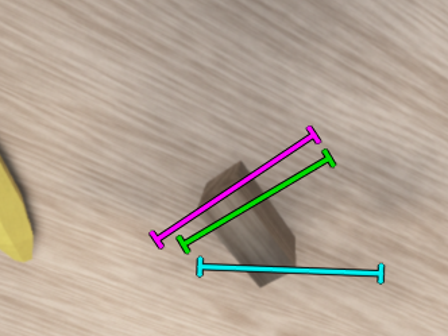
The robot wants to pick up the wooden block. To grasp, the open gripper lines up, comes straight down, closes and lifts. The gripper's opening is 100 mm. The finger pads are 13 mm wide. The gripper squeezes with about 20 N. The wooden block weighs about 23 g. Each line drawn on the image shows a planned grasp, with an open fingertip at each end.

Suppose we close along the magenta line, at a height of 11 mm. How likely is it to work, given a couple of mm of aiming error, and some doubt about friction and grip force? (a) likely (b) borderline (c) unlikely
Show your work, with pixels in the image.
Open fingertips: (156, 239) and (313, 134)
Way in: clear.
The fingers overlap it by 22 mm from their tips.
Width at the pads: 22 mm
Once gripped, the pads press on it head-on.
Weight: about 23 g
Center of mass: (250, 225), 19 mm horizontally from the middle of where it's gripped
The pads can hold that.
Answer: a
